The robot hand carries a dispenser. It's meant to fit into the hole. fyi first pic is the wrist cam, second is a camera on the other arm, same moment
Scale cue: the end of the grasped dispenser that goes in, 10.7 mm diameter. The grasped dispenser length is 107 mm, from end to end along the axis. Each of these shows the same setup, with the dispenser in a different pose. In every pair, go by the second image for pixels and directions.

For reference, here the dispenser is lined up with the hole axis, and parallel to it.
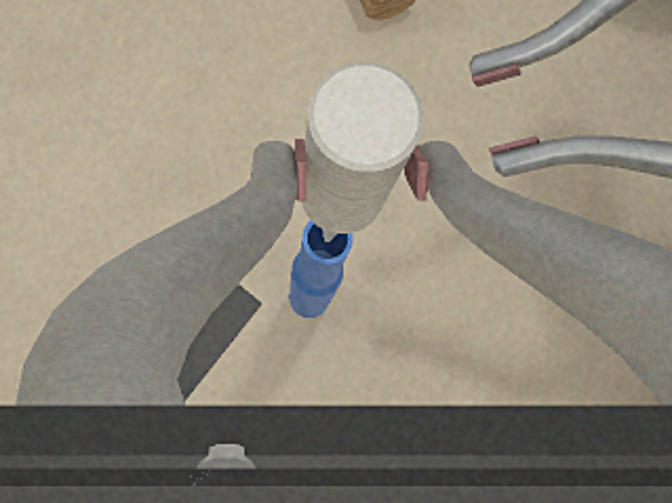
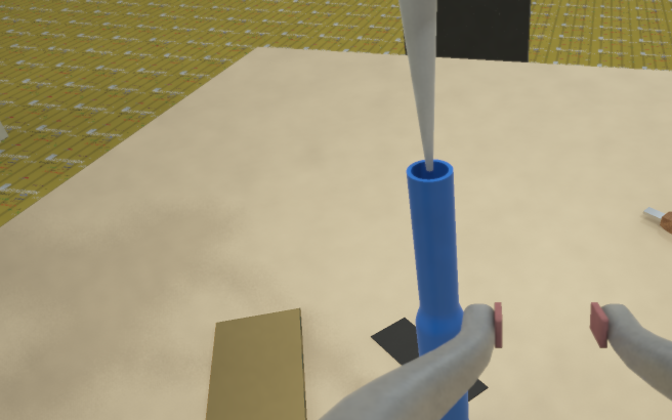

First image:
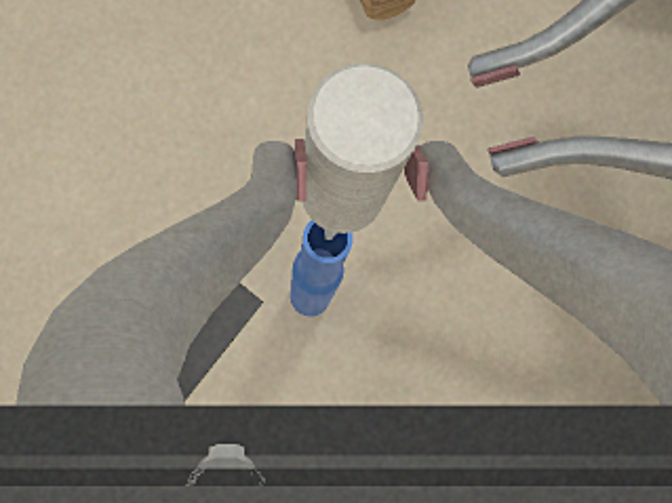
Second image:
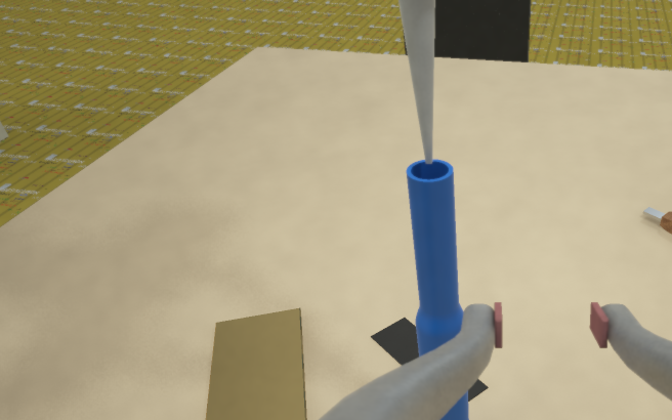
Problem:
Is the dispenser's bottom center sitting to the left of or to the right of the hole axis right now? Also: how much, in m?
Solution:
0.0001 m left

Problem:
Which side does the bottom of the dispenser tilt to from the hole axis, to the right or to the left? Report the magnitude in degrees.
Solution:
0°

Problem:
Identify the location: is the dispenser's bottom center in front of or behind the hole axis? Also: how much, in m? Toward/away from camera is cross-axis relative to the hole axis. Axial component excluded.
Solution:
0.0002 m in front

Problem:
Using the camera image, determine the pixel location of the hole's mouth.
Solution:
[429, 170]

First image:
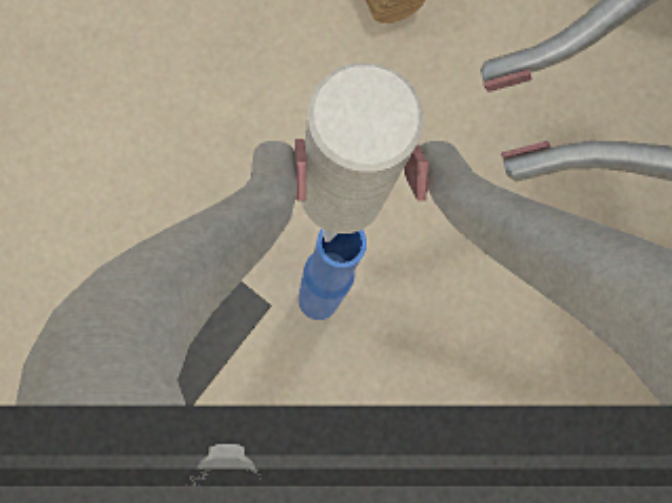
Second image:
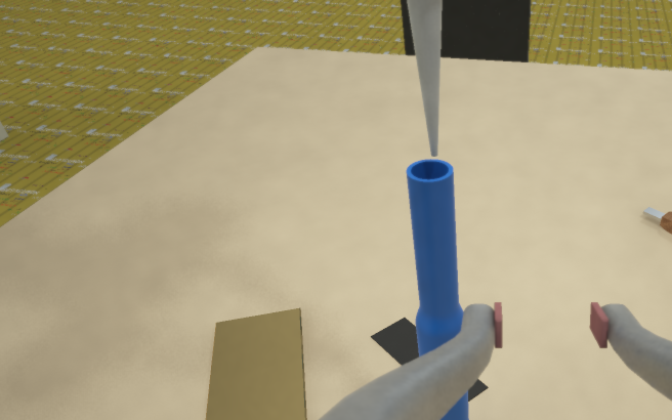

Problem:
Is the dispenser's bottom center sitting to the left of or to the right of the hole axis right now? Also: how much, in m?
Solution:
0.0018 m right

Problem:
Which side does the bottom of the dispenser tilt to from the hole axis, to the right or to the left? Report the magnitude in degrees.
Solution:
0°

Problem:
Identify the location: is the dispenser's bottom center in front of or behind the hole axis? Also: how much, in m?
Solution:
0.0040 m behind

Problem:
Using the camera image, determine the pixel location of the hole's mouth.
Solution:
[429, 170]

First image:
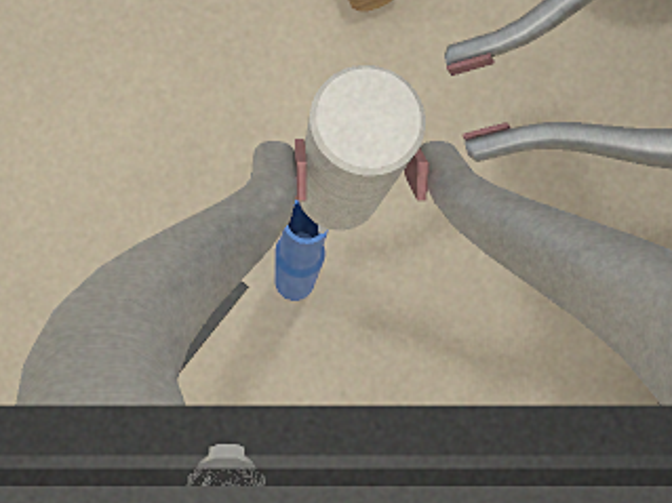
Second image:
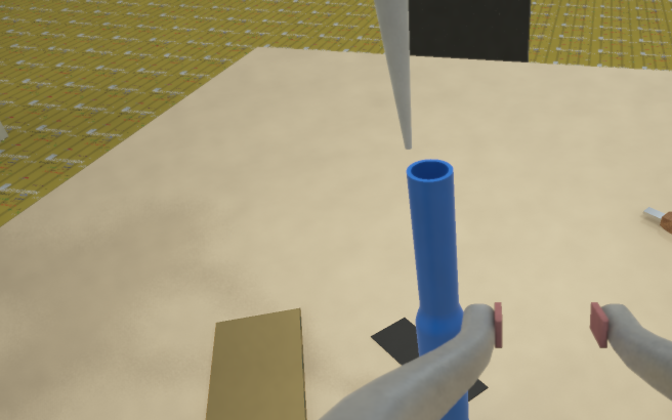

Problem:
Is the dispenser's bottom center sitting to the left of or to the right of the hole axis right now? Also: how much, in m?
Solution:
0.0059 m left

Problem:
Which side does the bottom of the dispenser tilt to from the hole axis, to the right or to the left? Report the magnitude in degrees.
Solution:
1° right

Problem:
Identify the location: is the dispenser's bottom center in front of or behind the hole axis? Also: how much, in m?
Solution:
0.0025 m in front

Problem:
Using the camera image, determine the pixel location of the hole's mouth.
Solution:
[429, 170]

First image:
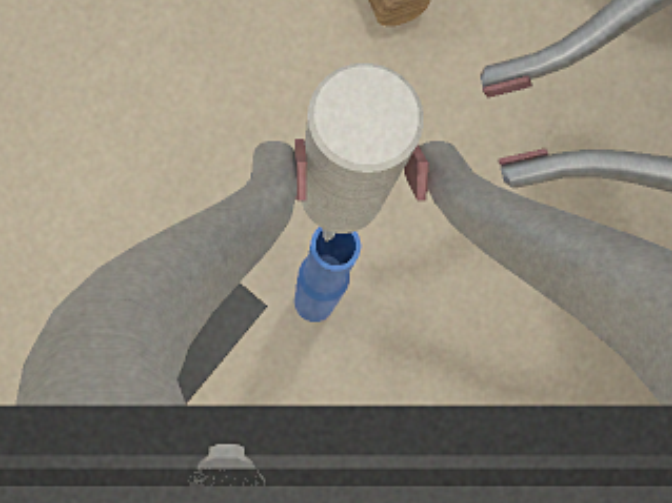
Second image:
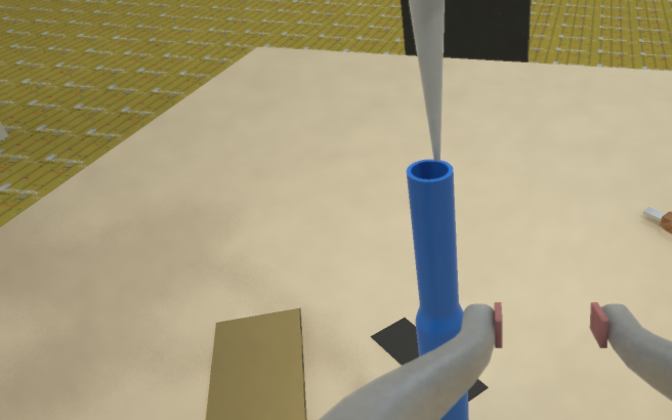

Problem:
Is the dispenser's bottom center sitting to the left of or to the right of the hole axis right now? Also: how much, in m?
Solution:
0.0025 m right

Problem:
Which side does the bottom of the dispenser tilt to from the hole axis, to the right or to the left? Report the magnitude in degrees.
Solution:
0°

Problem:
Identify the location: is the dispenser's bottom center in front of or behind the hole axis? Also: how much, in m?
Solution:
0.0020 m behind

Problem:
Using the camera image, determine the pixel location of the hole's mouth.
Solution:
[429, 170]

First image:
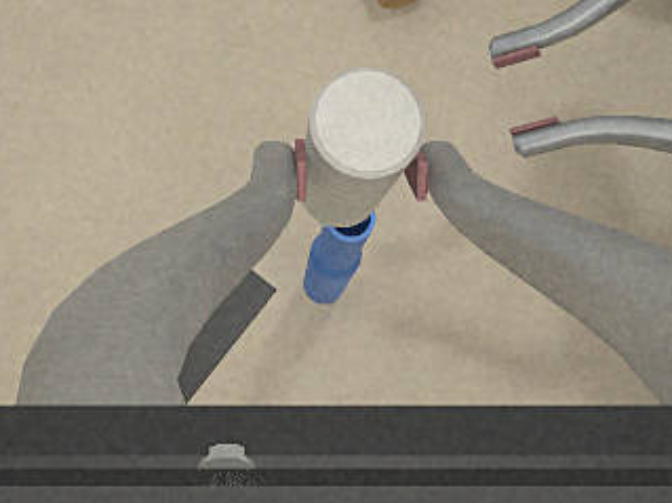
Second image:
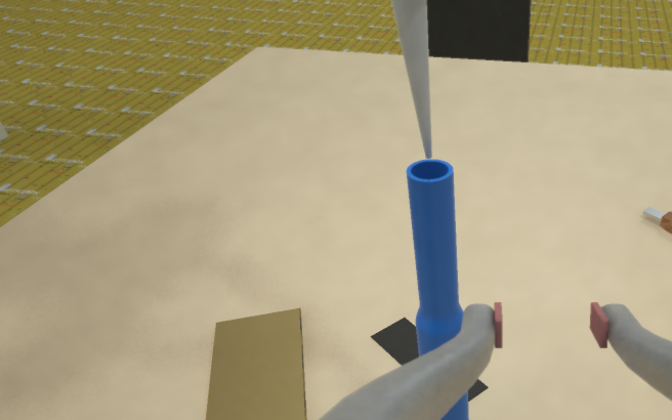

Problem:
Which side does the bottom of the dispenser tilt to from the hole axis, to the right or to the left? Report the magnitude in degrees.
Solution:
3° right

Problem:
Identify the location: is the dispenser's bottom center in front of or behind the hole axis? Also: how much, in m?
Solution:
0.0084 m behind

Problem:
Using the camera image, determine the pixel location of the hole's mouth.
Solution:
[429, 170]
